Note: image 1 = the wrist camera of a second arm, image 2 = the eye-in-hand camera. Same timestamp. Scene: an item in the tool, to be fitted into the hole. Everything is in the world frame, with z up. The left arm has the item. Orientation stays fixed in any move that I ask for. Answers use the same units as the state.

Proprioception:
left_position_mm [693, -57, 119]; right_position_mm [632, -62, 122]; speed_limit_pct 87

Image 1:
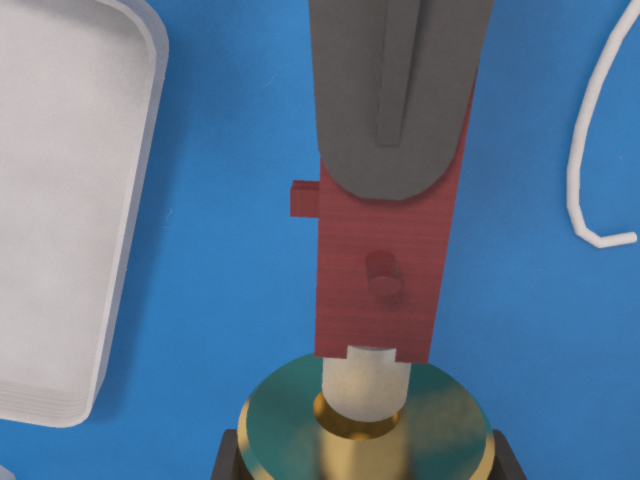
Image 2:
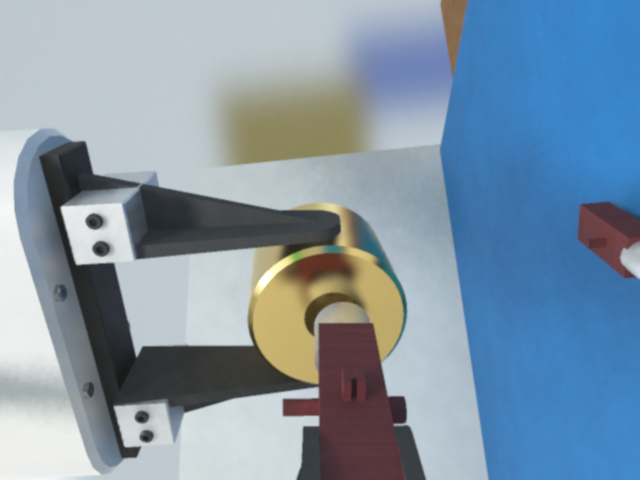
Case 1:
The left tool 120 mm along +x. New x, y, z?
[813, -57, 119]
